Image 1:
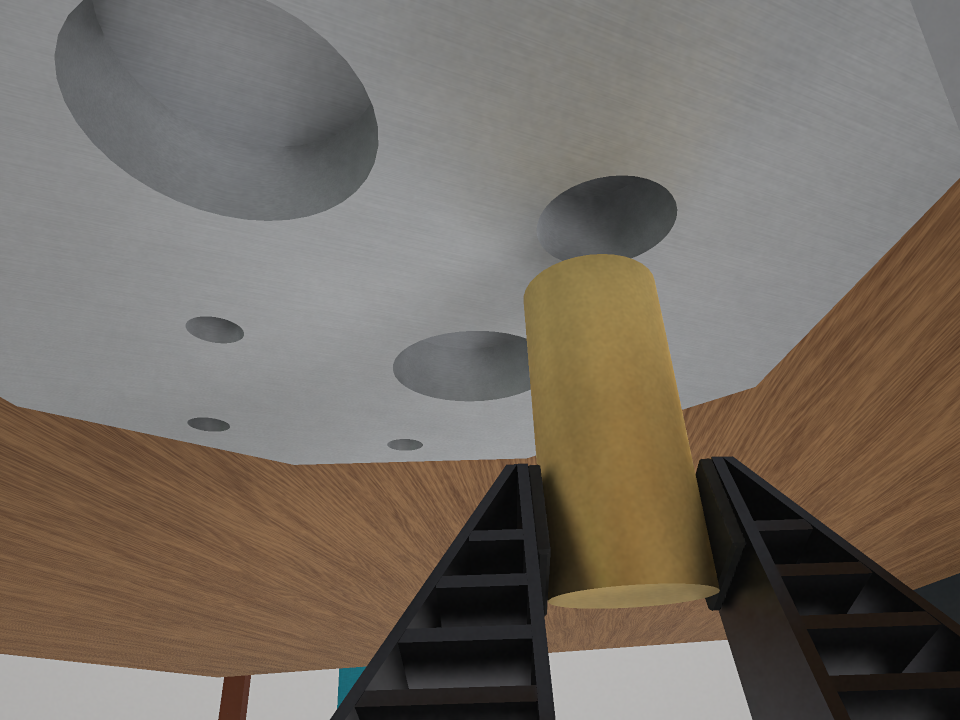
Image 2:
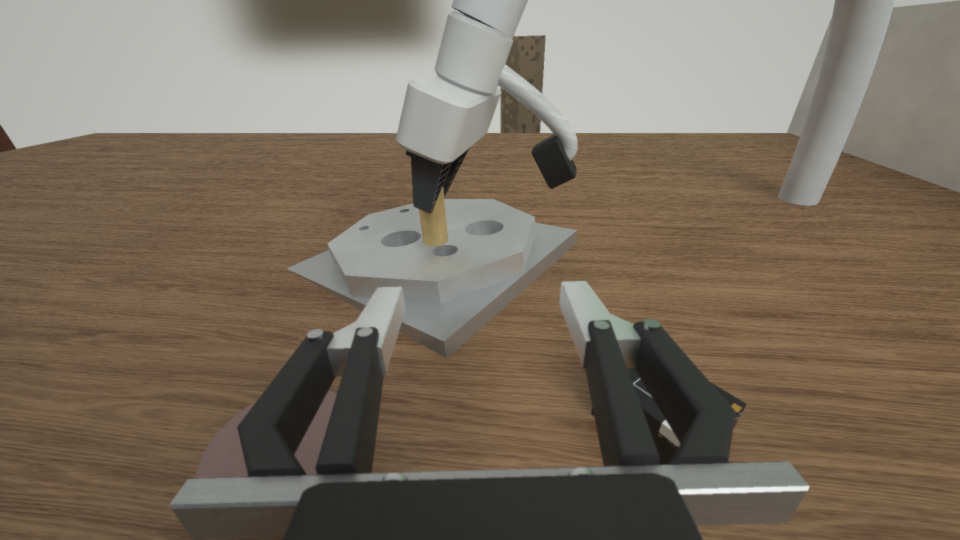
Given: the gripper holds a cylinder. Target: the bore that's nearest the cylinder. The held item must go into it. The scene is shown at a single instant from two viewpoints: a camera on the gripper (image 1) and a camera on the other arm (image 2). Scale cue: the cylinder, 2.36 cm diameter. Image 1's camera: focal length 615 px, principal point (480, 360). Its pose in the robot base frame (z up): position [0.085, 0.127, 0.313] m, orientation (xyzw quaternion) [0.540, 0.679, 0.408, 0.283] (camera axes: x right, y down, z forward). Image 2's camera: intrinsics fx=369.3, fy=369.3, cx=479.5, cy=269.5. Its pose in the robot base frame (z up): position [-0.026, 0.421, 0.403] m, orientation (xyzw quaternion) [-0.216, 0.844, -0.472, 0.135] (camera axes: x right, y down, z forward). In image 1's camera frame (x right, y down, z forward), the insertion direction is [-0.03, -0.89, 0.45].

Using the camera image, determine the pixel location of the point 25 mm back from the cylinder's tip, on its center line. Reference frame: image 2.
(432, 215)

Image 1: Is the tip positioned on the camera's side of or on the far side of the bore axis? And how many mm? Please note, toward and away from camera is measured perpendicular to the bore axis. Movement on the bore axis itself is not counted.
far side, 8.3 mm

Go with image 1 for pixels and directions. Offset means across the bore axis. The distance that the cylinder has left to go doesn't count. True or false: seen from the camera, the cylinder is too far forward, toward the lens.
False

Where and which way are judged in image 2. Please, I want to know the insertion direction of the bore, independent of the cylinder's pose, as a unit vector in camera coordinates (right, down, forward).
[0.08, 0.87, 0.48]

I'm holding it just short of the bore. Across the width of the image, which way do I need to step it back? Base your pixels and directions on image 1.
To the right.

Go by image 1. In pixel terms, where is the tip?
(588, 295)

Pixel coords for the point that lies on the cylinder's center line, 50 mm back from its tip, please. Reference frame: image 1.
(630, 584)

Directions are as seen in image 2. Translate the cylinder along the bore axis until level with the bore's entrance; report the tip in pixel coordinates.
(437, 248)

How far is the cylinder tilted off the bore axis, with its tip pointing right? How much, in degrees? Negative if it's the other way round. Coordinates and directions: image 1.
-1

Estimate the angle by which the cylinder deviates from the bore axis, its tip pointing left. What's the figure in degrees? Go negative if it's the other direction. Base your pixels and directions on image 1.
1

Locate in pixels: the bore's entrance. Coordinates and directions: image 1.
(605, 225)

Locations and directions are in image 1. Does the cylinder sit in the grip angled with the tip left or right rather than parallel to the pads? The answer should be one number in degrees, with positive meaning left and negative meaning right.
0

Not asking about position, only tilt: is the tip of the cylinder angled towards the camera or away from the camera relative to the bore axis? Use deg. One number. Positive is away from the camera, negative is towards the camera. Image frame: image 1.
2

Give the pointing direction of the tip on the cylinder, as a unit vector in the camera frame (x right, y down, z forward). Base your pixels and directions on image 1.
[-0.03, -0.88, 0.48]

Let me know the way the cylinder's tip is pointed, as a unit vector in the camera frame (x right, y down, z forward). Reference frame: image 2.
[0.05, 0.87, 0.49]

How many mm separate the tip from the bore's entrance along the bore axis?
8.5 mm

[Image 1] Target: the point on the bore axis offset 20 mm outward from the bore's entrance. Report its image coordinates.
(620, 324)

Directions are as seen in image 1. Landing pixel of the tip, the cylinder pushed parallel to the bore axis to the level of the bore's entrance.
(583, 256)

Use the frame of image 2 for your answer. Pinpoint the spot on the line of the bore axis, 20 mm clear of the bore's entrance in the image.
(442, 230)

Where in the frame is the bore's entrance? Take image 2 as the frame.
(445, 250)

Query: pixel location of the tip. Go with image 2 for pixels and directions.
(435, 240)
